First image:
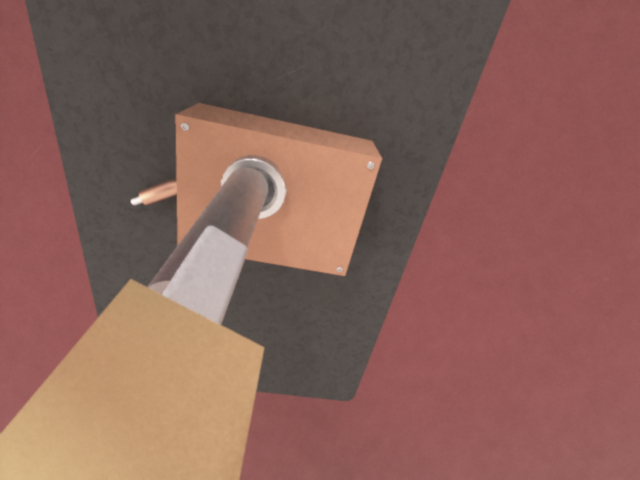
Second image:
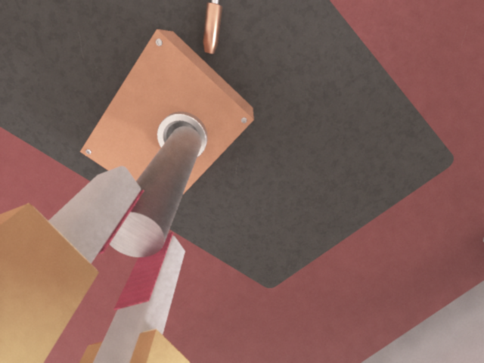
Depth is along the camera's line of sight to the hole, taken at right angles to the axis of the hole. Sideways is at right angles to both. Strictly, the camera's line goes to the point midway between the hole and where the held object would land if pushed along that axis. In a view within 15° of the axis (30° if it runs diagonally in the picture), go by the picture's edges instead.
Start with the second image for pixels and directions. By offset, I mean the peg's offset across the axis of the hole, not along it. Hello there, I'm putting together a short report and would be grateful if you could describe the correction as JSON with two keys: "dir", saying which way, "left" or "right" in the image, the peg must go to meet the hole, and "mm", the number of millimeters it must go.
{"dir": "left", "mm": 5}
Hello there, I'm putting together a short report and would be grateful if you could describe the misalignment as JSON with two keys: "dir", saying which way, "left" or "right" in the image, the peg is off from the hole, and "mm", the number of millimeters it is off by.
{"dir": "right", "mm": 5}
